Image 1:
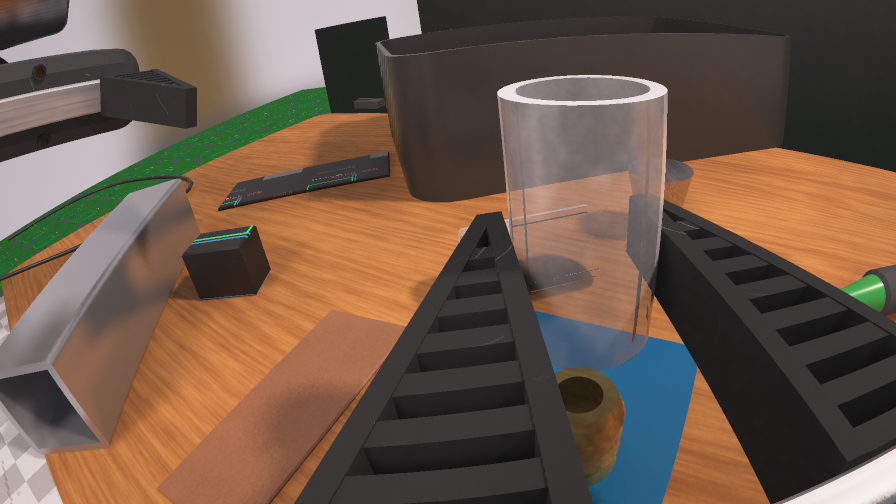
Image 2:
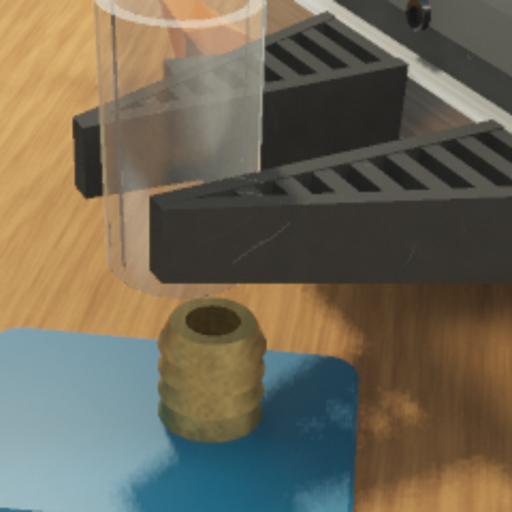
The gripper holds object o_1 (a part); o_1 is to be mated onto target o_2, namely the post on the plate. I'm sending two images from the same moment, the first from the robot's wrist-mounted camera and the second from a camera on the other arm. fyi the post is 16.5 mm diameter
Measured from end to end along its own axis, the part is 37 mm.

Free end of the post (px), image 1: (578, 394)
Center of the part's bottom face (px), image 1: (582, 326)
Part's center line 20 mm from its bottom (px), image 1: (585, 209)
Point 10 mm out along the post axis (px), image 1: (582, 349)
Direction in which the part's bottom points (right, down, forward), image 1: [0.13, 0.87, 0.48]
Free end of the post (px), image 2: (213, 320)
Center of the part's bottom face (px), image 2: (182, 259)
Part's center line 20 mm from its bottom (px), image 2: (181, 124)
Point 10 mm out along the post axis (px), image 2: (214, 260)
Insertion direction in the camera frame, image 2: [-0.05, 0.75, 0.66]
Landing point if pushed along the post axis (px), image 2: (181, 322)
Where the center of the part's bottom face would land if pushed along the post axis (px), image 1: (579, 373)
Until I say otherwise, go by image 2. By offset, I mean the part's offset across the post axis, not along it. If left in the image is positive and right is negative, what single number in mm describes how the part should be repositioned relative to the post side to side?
-4.7 mm
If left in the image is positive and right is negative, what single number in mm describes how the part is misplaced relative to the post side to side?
+4.7 mm
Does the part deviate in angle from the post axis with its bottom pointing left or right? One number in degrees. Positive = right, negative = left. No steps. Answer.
1
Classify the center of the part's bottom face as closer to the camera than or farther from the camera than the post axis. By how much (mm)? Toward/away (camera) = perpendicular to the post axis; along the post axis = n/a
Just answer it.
0.9 mm closer
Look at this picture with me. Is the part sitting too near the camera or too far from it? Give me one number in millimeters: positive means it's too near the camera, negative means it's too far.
+0.9 mm
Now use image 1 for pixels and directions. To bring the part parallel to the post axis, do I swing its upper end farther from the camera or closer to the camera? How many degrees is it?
1° closer
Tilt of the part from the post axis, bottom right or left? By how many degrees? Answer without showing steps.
0°
